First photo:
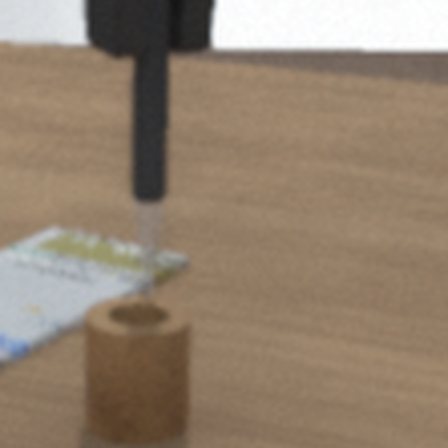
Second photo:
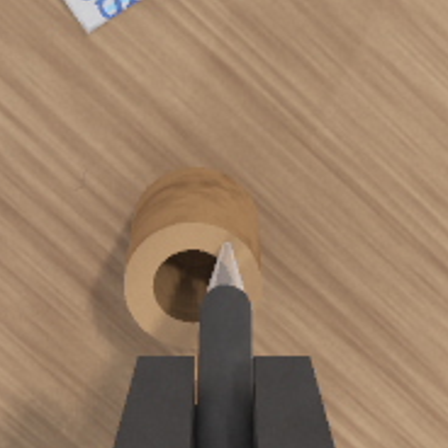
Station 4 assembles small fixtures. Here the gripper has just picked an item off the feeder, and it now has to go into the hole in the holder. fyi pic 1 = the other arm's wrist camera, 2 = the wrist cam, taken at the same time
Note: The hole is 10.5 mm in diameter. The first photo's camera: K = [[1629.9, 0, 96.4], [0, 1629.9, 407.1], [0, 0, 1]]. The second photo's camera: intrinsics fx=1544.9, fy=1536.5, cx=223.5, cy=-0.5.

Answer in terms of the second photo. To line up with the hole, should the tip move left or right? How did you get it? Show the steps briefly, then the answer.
Tip at (226, 245), hole at (192, 286)
Gap along the axis ≈ 0.2 mm
Pushed straight in, it lands at (226, 244)
Its miss has a component of 32.8 px right
Scale that way ≈ 7.68 px/mm
Offset = 32.8 / 7.68 = 4.3 mm
Answer: Left

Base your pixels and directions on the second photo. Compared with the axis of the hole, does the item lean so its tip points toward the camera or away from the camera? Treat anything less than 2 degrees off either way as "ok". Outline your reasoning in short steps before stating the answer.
Tip at (226, 245)
30 mm back along its center line: (225, 352)
If it were straight, that would be at (226, 355)
The difference has a component of 2.9 px toward the camera
At about 8.15 px/mm, that's 2.9 / 8.15 = 0.4 mm
Its back end leans asin(0.4 / 30) = 1° that way, so its tip points away from the camera
Answer: ok

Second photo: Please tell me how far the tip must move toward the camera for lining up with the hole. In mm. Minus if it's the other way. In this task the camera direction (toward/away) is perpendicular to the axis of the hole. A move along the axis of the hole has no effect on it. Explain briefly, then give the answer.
The second photo: tip at (226, 245), hole at (192, 286)
The first photo: tip at (148, 298), hole at (138, 315)
Let g be the gap along the axis, d the offset away from the second photo's camera, and s the offset to the right in the second photo
s ≈ 4.3 mm
In the second photo it looks -5.4 mm out along the axis: 0.43 g + 0.9 d - 0.02 s = -5.4
In the first photo it looks 2.8 mm out along the axis: 0.93 g - 0.34 d + 0.14 s = 2.8
Solving: g = 0.2 mm, d = -6.0 mm
Answer: -6.0
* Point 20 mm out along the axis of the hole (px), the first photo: (140, 200)
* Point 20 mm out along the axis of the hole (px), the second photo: (189, 359)
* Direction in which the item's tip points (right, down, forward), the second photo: [0.01, -0.24, 0.97]
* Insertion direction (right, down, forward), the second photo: [0.00, -0.26, 0.97]
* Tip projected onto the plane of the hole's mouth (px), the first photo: (148, 299)

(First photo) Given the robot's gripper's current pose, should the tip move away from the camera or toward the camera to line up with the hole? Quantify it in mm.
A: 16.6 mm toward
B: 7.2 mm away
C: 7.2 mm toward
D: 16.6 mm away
C

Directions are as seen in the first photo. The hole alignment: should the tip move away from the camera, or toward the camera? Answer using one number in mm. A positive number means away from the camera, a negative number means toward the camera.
-7.2
